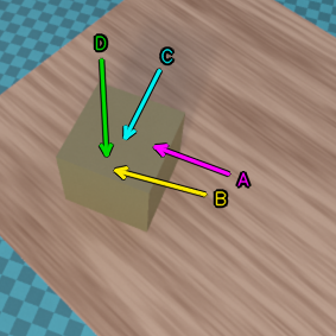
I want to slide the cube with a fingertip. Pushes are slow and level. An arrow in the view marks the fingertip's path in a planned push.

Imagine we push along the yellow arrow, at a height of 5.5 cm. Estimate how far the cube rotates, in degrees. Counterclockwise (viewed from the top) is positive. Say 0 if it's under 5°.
-39
